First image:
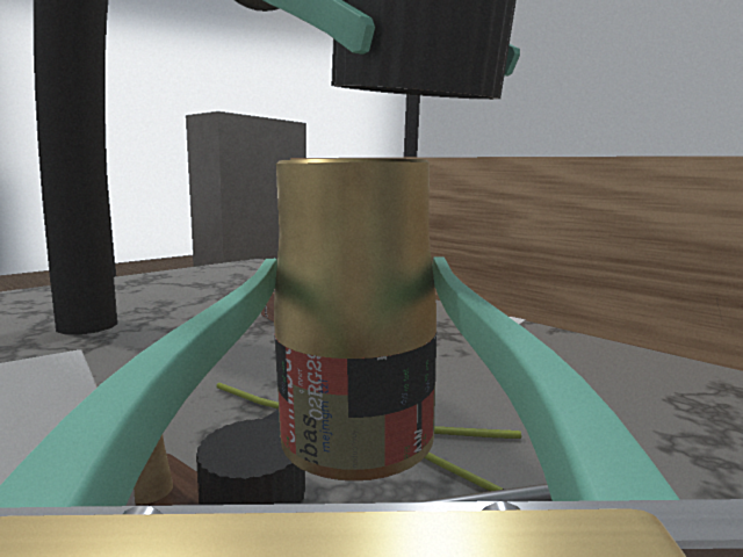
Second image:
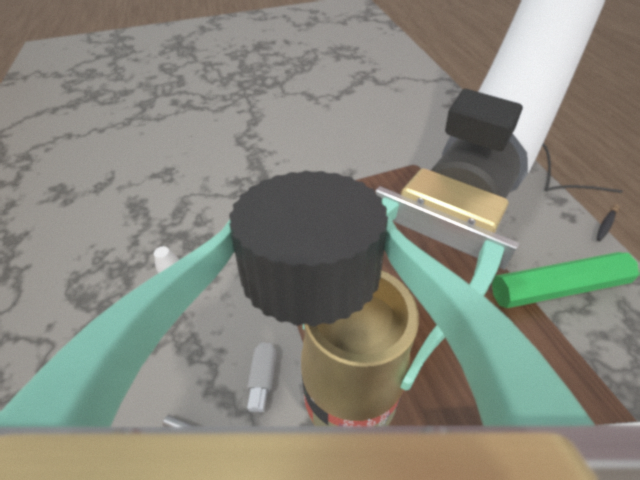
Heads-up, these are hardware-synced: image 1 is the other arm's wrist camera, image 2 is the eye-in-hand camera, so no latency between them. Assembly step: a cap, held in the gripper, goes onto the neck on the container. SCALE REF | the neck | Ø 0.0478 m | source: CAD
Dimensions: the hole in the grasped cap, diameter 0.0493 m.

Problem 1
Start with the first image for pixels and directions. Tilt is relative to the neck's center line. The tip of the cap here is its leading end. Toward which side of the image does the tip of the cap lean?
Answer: Left
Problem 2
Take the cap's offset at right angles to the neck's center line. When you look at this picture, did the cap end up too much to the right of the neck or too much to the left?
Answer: right
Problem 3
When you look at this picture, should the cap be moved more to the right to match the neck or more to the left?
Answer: left
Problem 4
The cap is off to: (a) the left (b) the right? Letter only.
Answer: b
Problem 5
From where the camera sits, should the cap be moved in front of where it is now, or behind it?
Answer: in front
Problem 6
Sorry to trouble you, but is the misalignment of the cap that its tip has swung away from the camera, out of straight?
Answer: Yes
